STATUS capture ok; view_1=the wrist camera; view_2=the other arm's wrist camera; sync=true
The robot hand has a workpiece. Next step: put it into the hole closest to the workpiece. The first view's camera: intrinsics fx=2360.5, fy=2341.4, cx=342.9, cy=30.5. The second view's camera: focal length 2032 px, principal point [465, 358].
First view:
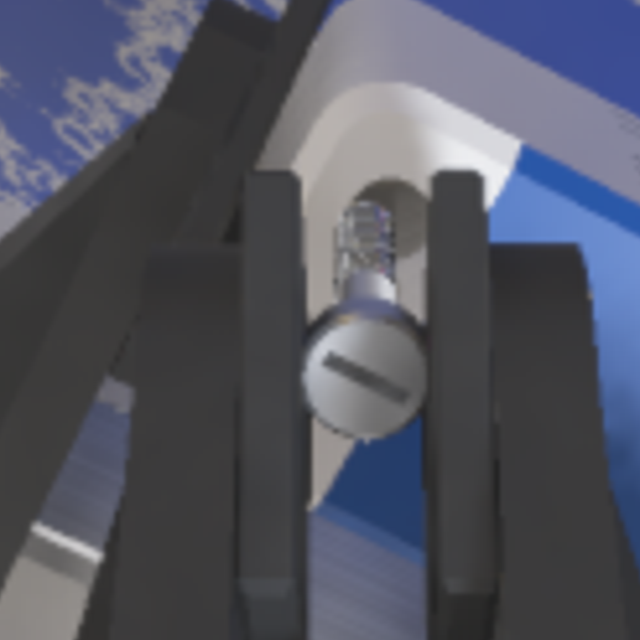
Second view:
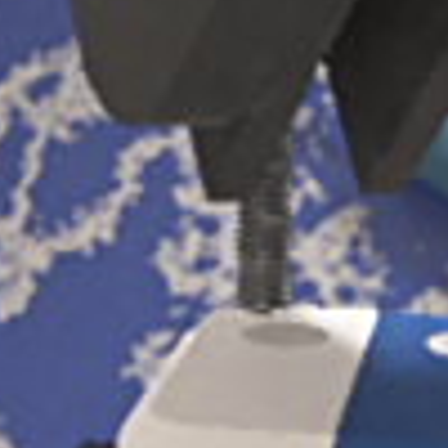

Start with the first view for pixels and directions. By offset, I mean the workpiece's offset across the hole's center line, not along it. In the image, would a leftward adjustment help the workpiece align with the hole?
No

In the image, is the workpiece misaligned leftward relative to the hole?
Yes

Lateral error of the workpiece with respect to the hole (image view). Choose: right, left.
Left
